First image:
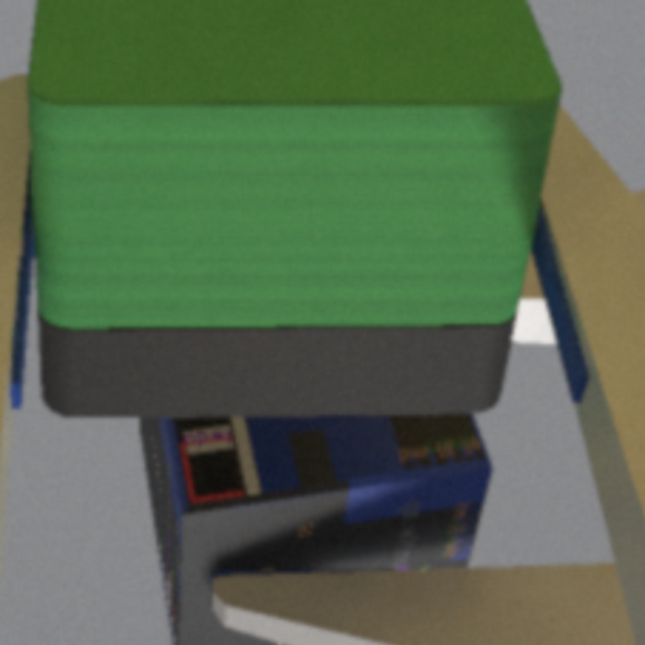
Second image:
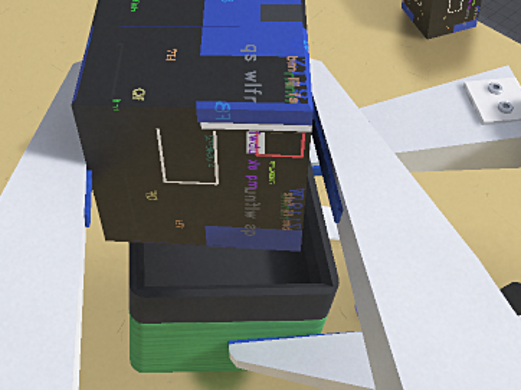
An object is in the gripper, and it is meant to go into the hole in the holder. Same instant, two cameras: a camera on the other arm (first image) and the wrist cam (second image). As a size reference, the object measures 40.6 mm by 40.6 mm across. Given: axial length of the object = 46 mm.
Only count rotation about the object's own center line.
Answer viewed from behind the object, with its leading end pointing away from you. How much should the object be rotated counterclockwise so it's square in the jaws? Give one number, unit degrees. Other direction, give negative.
8
